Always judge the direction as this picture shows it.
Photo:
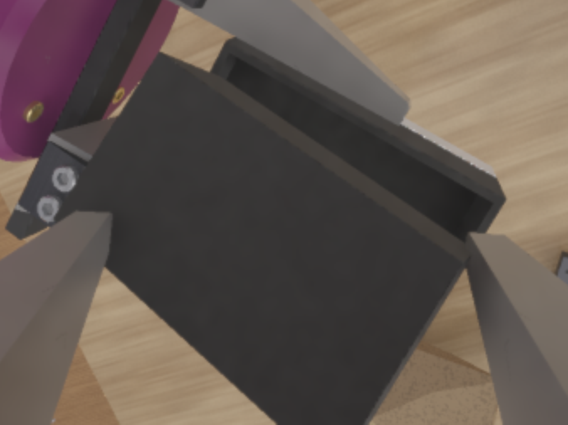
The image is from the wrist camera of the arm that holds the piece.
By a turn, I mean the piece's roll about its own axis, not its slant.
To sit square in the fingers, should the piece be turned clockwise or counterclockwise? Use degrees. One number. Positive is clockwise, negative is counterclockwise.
-31
